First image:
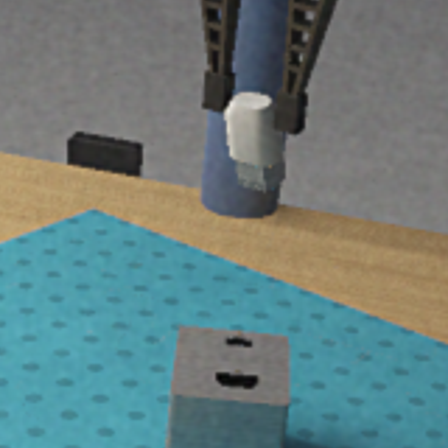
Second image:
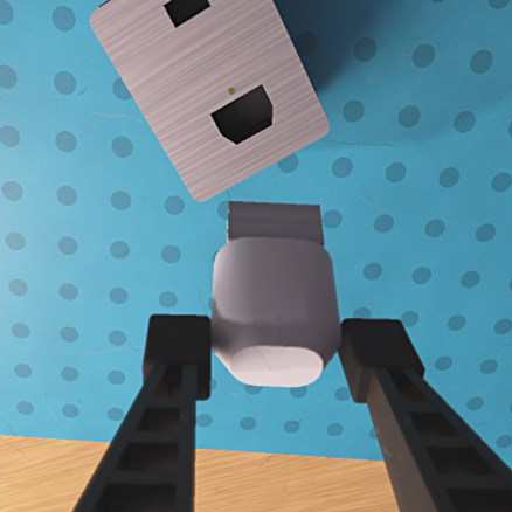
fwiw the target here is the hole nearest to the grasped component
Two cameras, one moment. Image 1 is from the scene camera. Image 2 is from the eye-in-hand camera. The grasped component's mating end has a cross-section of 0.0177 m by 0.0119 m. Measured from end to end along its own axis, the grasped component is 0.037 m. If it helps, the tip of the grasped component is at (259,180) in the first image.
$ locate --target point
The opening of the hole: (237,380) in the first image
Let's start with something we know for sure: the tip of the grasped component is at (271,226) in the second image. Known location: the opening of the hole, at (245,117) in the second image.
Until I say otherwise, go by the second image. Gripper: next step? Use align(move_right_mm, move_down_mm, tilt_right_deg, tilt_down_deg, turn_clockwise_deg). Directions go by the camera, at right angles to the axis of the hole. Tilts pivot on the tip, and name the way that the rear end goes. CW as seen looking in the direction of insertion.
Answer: align(-0.8, -0.9, 3, -17, -31)
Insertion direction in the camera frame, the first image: [-0.10, 0.89, 0.45]
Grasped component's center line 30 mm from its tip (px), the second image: (275,336)
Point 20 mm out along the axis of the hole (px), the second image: (248,133)
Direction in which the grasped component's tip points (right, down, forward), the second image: [0.04, -0.74, 0.68]
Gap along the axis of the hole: 91 mm
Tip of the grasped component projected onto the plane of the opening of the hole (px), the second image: (247,120)
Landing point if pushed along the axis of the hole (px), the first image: (237,382)
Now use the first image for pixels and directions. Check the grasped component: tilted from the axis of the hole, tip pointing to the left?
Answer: No
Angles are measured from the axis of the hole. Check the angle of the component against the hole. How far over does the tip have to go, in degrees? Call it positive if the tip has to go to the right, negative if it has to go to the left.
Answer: -10°
